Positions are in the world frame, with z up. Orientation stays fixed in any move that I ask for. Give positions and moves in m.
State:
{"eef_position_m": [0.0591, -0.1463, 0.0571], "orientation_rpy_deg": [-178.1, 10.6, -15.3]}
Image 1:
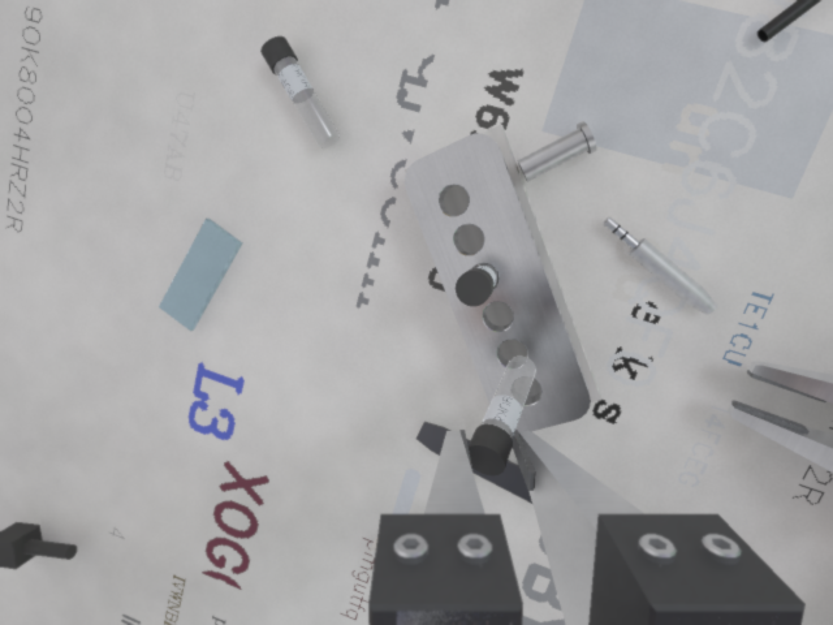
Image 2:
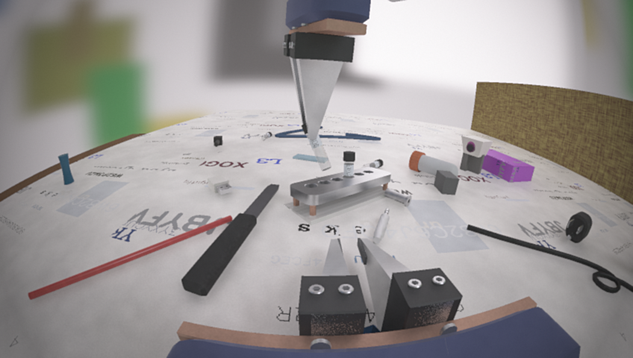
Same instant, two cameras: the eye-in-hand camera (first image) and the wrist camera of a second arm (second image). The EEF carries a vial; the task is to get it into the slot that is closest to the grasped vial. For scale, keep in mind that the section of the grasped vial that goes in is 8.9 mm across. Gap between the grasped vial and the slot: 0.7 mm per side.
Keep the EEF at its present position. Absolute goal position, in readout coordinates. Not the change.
[0.0591, -0.1463, 0.0571]
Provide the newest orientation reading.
[-178.1, 10.6, -15.3]
